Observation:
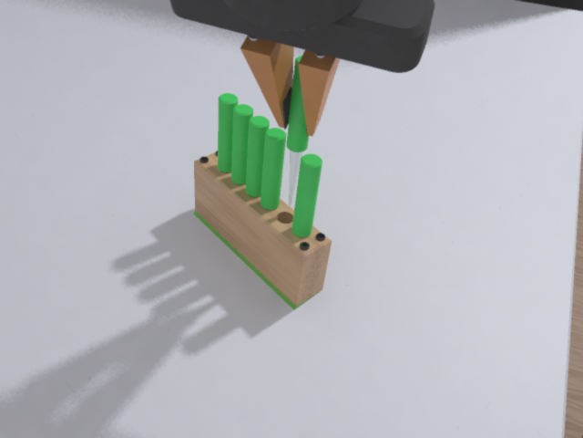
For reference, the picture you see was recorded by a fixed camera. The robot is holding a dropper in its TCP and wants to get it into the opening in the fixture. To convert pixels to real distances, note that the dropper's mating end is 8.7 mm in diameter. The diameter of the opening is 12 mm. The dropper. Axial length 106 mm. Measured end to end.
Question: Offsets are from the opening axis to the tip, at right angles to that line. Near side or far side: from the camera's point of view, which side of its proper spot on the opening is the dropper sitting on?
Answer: Far side
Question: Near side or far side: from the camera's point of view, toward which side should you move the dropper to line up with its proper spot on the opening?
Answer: Near side
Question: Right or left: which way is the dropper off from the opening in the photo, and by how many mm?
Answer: Right, 2.1 mm
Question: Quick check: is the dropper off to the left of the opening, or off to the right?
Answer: It's off to the right.
